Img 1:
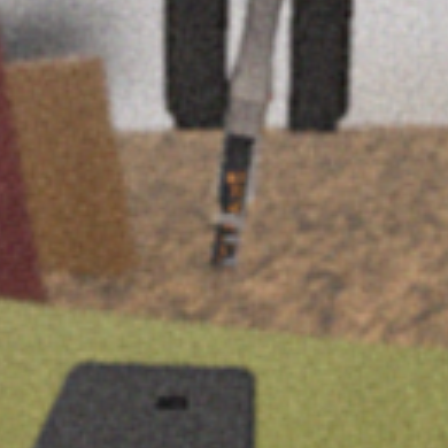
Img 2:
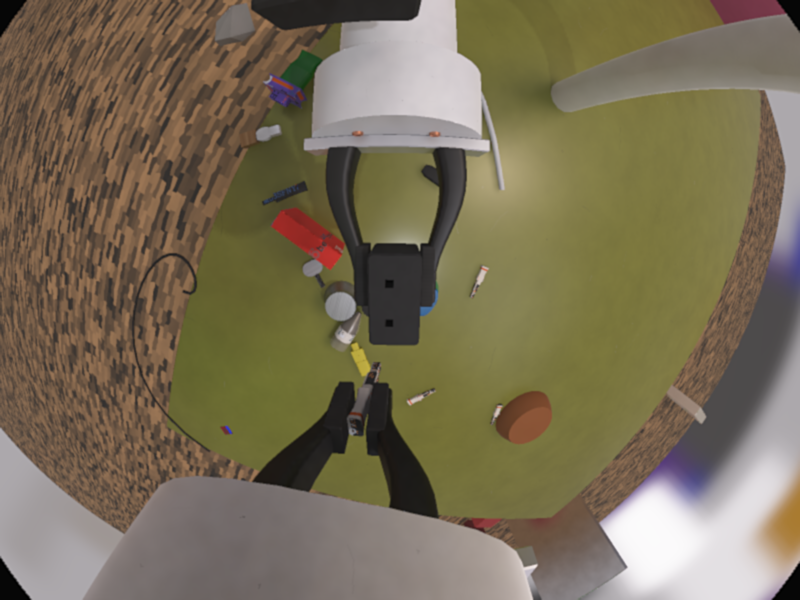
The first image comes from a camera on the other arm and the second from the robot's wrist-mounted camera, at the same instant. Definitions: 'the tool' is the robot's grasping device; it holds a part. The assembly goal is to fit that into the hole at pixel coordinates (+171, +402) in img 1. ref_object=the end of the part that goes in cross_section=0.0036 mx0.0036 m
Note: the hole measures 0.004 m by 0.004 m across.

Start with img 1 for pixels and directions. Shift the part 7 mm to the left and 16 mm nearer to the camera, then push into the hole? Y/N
No. Tilt the part's tail end 8.4 deg to the left and 3.8 deg nearer to the camera, pivoting on its tip. Turn it 4.3 deg clockwise, as seen from its tail end. Then make that move, and push it straight in.
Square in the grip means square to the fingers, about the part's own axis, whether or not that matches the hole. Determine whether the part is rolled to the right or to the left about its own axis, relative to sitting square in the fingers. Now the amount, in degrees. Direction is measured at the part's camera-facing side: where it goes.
Hard to tell from this view: probably between 20.0 deg left and 15.0 deg right. A closer look or another angle would help.
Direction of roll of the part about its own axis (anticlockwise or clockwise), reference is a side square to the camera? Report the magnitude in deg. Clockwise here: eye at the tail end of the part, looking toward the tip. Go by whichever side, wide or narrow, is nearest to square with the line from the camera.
Unclear from this view: probably between 32.0 deg clockwise and 28.0 deg anticlockwise. I'd look again from closer, or from another side.
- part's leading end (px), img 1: (222, 267)
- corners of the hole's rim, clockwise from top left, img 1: (157, 394), (189, 396), (186, 410), (154, 408)
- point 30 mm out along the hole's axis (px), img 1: (169, 163)
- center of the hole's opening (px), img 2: (389, 323)
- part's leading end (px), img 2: (377, 364)
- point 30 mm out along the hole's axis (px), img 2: (386, 353)
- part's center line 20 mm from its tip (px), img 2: (367, 392)
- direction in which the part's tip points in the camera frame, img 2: [0.14, -0.39, 0.91]
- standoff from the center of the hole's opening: 12 mm
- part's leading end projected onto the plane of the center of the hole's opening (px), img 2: (379, 352)
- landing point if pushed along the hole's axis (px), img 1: (221, 352)
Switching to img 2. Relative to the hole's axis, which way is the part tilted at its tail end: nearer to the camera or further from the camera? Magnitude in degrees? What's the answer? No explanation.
5.3 deg further
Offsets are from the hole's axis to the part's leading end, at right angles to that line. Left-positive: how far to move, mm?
-3 mm
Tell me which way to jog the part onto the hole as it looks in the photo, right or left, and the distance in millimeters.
Right, 3 millimeters
